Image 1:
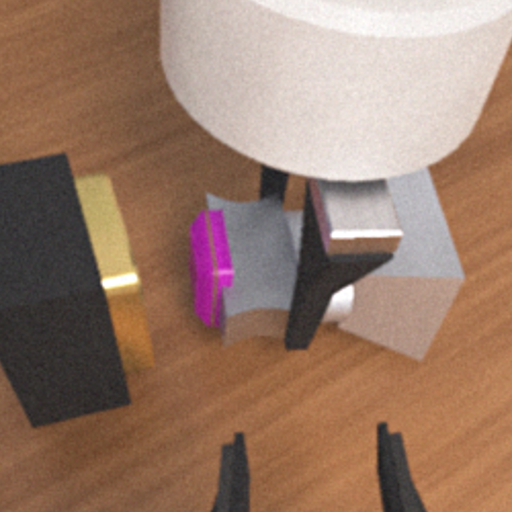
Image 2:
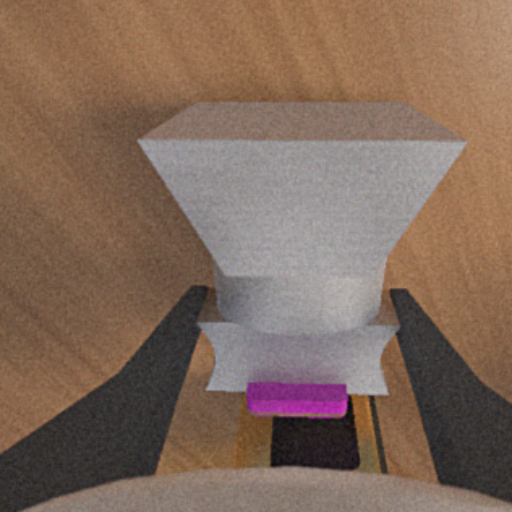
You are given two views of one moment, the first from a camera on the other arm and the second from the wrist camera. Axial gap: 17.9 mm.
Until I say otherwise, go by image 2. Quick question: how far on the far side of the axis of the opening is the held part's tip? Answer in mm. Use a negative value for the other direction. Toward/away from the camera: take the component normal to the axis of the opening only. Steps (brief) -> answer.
Image 2: leading end at (296, 388), opening at (313, 430)
Image 1: leading end at (192, 270), opening at (135, 285)
Let g be the gap along the axis, d the offset away from image 2's camera, and s the offset to the right in image 2
s ≈ -2.2 mm
In image 2 it looks 11.5 mm out along the axis: 0.54 g + 0.84 d + 0.01 s = 11.5
In image 1 it looks 17.7 mm out along the axis: 1.0 g - 0.05 d + 0.03 s = 17.7
Solving: g = 17.9 mm, d = 2.2 mm
=> +2.2

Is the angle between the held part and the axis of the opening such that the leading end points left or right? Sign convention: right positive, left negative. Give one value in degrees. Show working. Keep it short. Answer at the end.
Leading end at (296, 388)
50 mm back along its center line: (299, 227)
If it were straight, that would be at (263, 237)
The difference has a component of 37.5 px right
At about 4.66 px/mm, that's 37.5 / 4.66 = 8.0 mm
Its back end leans asin(8.0 / 50) = 9° that way, so its leading end points left
=> -9

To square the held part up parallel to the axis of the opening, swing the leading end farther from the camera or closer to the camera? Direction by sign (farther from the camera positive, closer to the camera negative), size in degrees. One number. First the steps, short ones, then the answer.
If it were straight, the held part would be seen about 39° from end-on
It's seen about 42° from end-on
Its back end leans 42 - 39 = 3° farther from the camera, so its leading end points closer to the camera
=> +3
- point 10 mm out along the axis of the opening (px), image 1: (168, 278)
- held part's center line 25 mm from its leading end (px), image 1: (274, 267)
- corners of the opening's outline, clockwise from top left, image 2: (273, 397), (351, 391), (361, 470), (268, 475)
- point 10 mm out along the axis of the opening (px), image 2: (309, 410)
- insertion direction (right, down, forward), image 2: [0.16, 0.81, 0.57]
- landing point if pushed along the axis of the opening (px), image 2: (304, 425)
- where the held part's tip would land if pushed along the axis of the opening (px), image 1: (133, 283)

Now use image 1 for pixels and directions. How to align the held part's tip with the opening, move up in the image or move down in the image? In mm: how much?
0.8 mm down

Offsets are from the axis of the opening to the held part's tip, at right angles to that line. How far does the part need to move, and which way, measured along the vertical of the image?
0.8 mm toward the bottom
